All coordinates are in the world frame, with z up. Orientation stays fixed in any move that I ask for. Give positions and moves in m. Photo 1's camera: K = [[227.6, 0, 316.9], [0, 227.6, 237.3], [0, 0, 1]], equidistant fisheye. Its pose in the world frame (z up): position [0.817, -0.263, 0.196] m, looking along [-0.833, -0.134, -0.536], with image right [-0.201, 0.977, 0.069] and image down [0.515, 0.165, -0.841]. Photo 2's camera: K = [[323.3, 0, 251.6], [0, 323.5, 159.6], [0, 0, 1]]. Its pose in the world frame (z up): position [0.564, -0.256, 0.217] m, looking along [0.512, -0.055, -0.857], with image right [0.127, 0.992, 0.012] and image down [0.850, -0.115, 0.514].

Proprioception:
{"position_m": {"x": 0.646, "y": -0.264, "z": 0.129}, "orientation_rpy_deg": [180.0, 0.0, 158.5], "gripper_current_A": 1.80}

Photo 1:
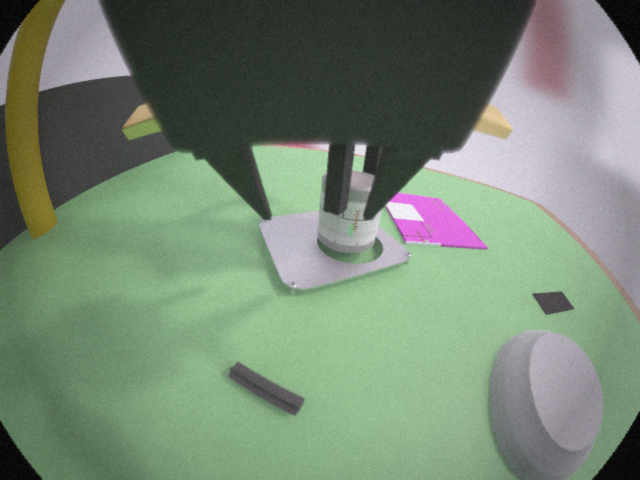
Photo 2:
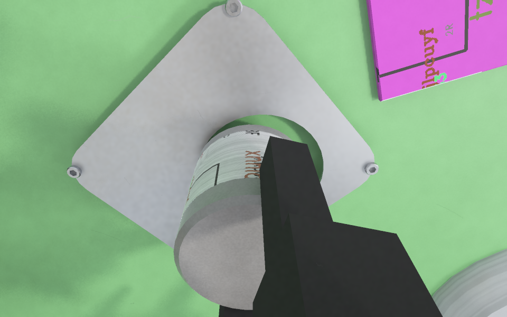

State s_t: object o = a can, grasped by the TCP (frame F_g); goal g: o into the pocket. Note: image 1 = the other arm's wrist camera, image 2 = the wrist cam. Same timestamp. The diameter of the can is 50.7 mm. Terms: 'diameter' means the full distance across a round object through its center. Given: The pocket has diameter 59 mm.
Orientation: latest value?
[180.0, 0.0, 158.5]

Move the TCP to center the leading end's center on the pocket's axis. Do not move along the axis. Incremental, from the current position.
{"x": 0.002, "y": 0.005, "z": 0.000}

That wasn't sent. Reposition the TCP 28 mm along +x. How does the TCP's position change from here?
{"x": 0.028, "y": 0.000, "z": 0.000}
